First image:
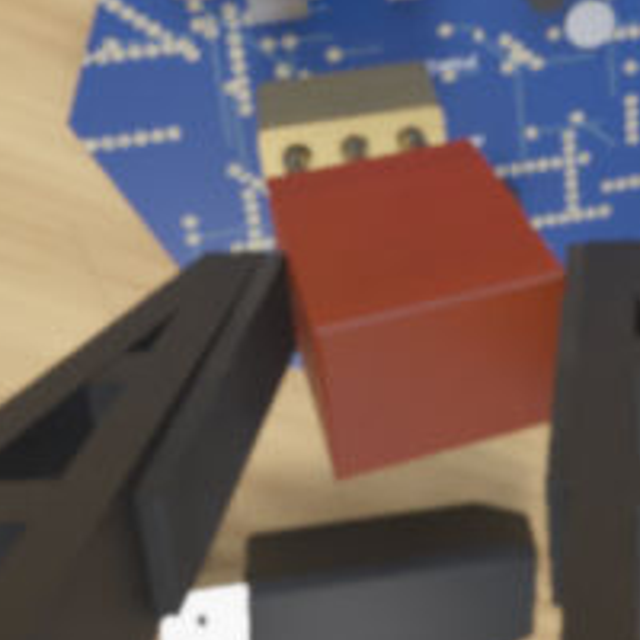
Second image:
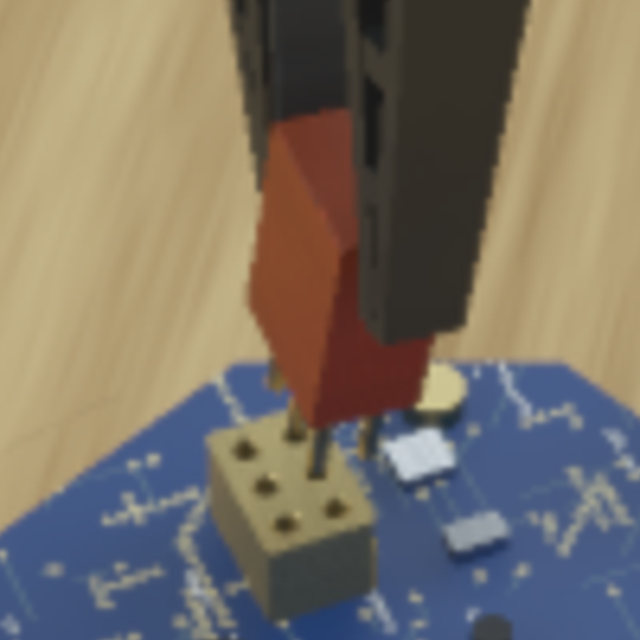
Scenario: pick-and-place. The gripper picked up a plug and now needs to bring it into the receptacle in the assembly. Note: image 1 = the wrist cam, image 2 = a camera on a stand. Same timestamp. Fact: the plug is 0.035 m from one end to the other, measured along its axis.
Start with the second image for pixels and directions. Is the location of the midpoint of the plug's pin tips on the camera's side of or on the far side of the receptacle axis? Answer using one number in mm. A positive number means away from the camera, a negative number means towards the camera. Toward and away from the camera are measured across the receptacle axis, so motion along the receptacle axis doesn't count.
1.5
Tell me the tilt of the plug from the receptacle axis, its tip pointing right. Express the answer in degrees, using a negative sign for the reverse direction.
-7
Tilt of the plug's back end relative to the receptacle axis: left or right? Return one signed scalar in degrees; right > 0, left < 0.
7
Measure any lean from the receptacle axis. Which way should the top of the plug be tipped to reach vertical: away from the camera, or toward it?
away
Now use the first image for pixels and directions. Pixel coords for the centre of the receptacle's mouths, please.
[357, 172]
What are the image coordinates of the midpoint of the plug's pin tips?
[356, 175]
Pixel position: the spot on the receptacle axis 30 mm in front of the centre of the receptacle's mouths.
[396, 370]
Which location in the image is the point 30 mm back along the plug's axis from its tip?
[436, 343]
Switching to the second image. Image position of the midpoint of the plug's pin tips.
[321, 418]
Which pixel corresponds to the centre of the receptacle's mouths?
[290, 477]
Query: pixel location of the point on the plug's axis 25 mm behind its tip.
[352, 243]
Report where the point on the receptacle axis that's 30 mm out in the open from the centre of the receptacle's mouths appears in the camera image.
[284, 257]
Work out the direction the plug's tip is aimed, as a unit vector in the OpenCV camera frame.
[-0.18, 0.64, 0.75]
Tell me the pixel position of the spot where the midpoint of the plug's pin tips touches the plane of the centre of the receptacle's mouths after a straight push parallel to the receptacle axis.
[322, 464]
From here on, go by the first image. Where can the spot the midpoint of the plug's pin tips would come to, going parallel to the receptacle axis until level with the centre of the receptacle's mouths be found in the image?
[350, 140]
